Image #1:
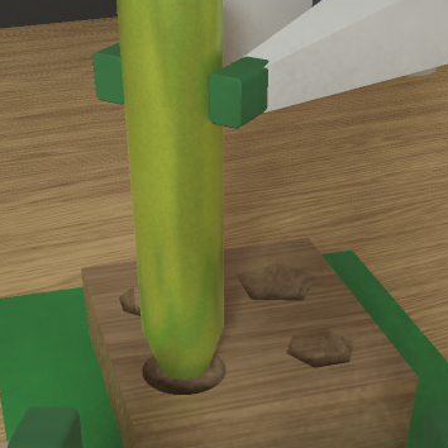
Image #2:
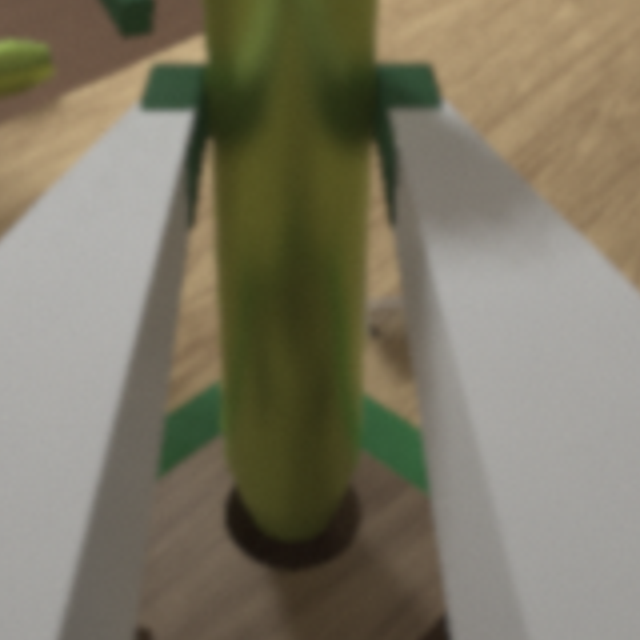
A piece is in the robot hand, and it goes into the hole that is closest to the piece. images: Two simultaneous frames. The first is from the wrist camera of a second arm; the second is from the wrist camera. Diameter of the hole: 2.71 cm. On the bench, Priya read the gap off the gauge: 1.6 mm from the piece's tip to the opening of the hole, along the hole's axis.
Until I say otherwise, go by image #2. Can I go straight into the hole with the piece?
Yes. It's lined up and straight, so guide it straight in.
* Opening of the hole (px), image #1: [184, 370]
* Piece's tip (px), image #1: [184, 365]
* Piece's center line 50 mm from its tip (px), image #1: [178, 219]
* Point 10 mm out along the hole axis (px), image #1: [183, 343]
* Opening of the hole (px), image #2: [292, 510]
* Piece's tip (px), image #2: [292, 506]
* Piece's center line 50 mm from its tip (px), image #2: [291, 298]
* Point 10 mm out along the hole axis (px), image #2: [292, 473]
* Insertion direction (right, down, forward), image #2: [0.01, 0.89, 0.45]
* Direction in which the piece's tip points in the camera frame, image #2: [0.01, 0.89, 0.45]
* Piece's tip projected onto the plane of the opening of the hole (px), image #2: [292, 512]
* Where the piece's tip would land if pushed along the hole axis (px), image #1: [184, 369]
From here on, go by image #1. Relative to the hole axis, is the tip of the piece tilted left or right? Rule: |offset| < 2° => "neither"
neither
